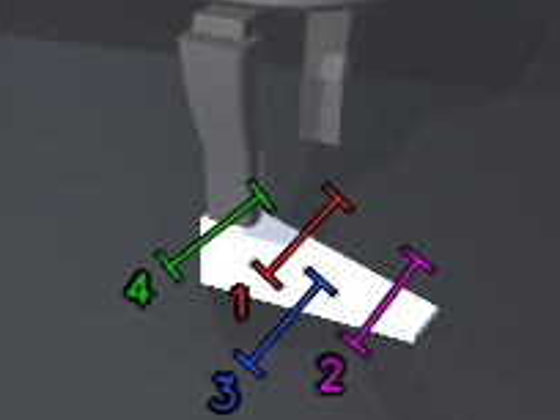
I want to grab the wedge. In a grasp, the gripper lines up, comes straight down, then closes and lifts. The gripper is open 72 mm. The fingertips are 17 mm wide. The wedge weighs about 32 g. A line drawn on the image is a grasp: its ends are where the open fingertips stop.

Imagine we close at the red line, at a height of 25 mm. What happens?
The fingers miss it, and close on air.
